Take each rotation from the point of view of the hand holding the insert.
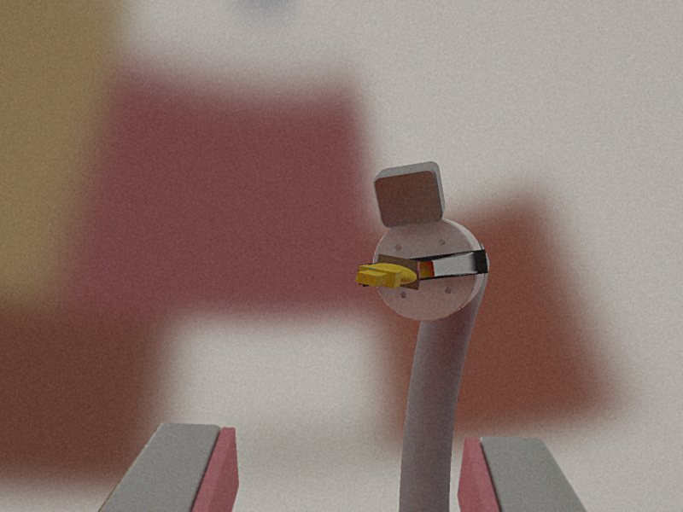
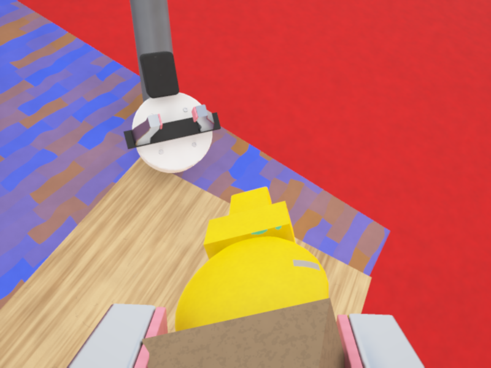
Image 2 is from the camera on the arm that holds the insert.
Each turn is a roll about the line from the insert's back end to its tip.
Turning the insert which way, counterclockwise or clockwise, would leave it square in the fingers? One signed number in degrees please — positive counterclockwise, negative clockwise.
-17

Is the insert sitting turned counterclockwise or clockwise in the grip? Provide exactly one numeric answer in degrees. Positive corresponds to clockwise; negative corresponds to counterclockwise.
-17
